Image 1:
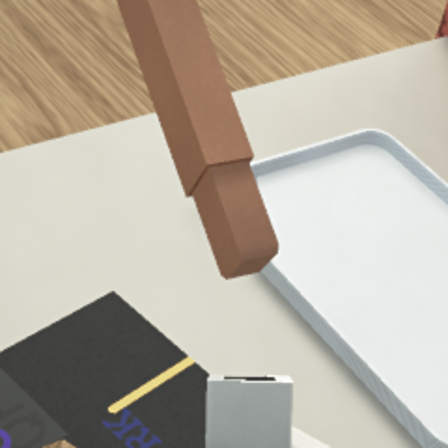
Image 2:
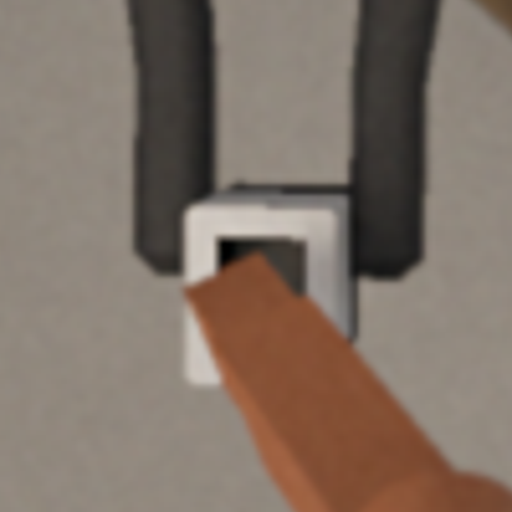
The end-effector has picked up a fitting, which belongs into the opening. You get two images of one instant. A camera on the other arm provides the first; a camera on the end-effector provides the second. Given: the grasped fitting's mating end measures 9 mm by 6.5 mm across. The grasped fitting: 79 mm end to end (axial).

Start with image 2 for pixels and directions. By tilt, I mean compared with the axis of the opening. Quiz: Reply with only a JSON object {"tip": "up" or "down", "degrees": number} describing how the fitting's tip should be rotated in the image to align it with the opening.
{"tip": "down", "degrees": 12.0}

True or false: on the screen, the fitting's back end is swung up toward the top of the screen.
False

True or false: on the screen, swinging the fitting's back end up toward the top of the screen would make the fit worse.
False

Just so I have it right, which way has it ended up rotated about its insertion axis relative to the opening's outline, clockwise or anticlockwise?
Anticlockwise

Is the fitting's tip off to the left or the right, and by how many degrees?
The left, 20.2°
